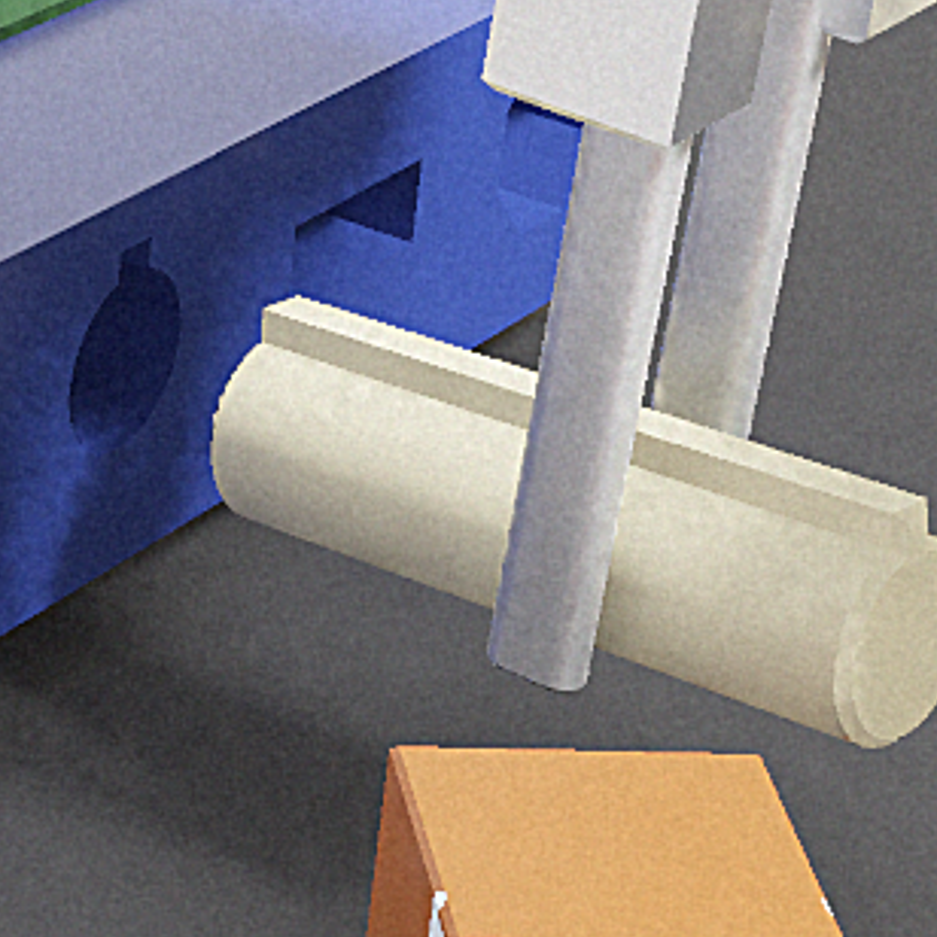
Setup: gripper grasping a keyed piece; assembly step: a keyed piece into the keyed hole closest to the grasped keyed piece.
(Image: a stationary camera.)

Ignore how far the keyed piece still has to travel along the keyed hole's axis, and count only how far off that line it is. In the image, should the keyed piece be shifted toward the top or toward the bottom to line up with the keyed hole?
Toward the top
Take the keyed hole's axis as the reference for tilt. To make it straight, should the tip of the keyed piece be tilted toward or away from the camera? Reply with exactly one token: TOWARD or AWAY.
TOWARD
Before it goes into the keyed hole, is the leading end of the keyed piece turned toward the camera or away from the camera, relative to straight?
away
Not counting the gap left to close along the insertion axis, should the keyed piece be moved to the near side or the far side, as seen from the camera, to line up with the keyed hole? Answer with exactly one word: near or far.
far
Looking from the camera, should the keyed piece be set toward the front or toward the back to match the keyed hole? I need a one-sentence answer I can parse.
It should be set toward the back.
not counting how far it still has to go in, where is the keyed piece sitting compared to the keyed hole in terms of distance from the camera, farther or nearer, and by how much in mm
nearer, 1 mm
